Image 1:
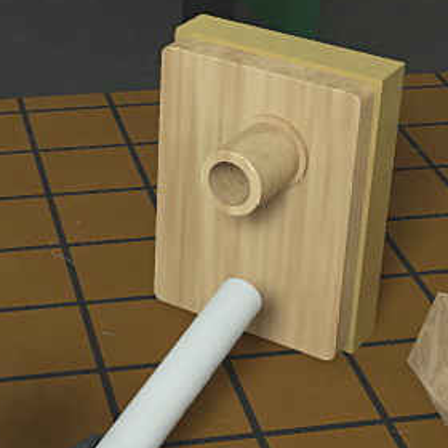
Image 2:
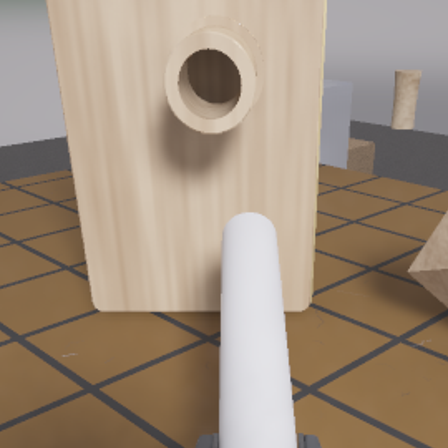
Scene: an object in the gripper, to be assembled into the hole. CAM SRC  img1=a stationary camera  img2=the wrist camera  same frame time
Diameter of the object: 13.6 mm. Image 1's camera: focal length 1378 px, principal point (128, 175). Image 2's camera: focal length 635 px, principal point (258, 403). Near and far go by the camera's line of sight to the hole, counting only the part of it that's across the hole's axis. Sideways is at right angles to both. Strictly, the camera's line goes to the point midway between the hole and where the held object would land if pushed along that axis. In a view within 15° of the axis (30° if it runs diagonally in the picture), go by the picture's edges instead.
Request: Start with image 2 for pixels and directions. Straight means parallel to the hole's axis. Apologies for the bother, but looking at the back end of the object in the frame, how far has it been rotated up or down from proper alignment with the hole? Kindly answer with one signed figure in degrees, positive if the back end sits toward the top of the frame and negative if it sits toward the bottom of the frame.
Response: -12°
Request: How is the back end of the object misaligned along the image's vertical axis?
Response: Tilted down
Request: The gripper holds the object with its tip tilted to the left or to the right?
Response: The tip is tilted to the left.
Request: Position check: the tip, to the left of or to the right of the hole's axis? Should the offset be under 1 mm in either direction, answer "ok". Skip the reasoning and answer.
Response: right
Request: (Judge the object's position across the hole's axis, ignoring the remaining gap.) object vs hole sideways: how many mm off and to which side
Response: 8.7 mm, right
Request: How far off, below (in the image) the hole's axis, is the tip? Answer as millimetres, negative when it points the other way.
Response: 33.7
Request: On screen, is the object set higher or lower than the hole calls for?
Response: lower
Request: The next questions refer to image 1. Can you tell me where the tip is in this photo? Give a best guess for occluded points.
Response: (241, 296)
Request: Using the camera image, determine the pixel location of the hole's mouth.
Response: (229, 184)
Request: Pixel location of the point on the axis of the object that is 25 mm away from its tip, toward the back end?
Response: (201, 349)
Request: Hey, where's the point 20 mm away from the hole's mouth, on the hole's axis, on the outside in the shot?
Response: (194, 210)
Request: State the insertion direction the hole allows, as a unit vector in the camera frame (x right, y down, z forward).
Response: [0.55, -0.37, 0.75]
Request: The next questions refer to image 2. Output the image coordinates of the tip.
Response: (249, 237)
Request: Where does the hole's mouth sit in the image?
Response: (209, 85)
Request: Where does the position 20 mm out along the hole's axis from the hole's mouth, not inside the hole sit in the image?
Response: (203, 97)
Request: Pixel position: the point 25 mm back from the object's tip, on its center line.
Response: (251, 297)
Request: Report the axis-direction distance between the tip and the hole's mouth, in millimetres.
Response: 4.0
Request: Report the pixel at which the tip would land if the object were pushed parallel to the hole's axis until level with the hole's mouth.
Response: (249, 232)
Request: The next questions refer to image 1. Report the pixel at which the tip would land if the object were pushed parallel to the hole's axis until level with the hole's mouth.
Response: (248, 290)
